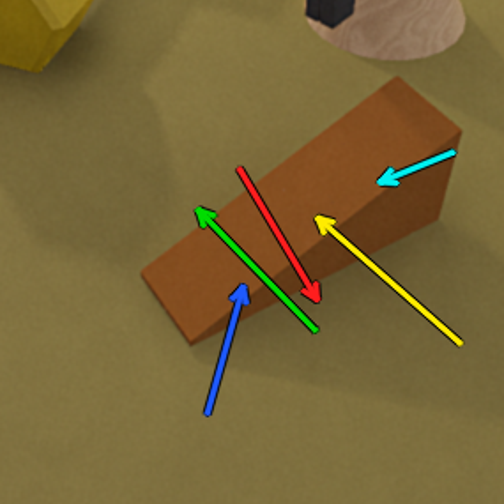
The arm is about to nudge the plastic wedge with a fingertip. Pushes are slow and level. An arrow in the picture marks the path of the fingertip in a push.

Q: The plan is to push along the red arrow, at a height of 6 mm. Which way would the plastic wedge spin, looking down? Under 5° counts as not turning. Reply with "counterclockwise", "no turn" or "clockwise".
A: counterclockwise
